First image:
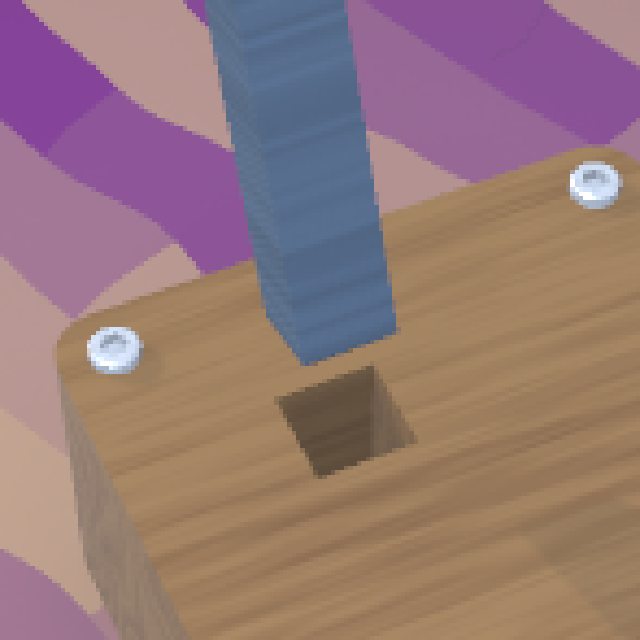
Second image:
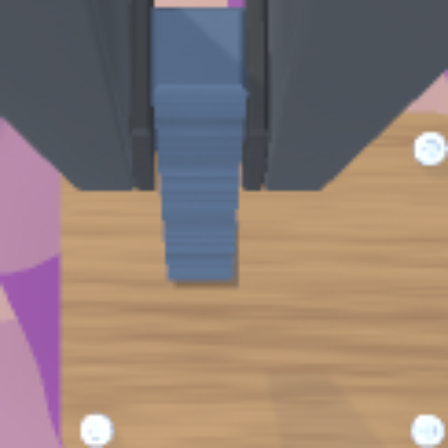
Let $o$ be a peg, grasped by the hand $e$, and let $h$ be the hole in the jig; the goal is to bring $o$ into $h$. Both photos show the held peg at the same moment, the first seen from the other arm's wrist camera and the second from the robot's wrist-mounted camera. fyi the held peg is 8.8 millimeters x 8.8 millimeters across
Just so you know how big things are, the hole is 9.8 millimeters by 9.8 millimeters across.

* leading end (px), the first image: (332, 329)
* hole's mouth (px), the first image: (346, 420)
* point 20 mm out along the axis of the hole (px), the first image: (344, 276)
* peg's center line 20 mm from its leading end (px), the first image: (296, 130)
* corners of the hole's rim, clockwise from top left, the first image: (274, 399), (373, 364), (418, 442), (318, 478)
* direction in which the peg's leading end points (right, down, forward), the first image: [0.15, 0.77, 0.62]
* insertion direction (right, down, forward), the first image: [0.02, 0.58, 0.81]
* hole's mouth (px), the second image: (206, 254)
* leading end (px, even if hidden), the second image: (199, 251)
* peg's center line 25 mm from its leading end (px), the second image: (199, 181)
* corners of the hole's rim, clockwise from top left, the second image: (173, 221), (239, 221), (239, 287), (173, 287)
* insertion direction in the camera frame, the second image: [-0.02, -0.03, 1.00]
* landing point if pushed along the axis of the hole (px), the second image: (198, 254)
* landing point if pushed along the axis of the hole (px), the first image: (333, 425)
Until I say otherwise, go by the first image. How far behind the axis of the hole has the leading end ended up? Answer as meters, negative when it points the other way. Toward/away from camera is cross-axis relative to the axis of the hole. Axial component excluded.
0.000
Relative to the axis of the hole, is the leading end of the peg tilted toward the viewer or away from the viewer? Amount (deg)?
16 deg toward
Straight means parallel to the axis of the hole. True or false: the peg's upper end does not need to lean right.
false
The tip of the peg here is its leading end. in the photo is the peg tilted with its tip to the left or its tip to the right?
right
